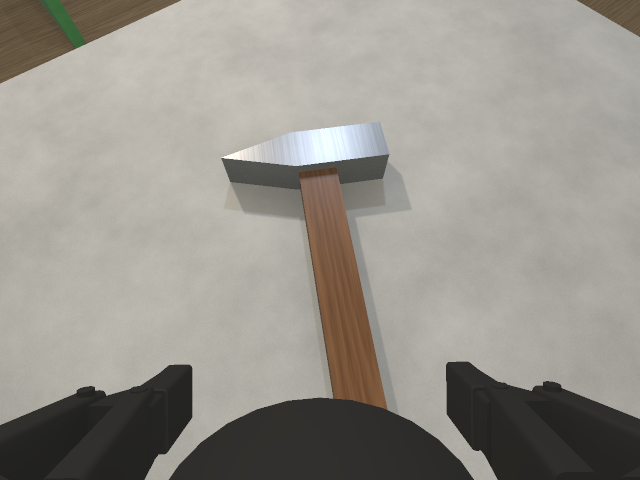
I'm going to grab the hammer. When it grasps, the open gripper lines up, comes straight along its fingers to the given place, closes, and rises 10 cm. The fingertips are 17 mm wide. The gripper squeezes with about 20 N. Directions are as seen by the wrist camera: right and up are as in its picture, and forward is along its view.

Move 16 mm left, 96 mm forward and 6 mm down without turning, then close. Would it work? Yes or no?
No
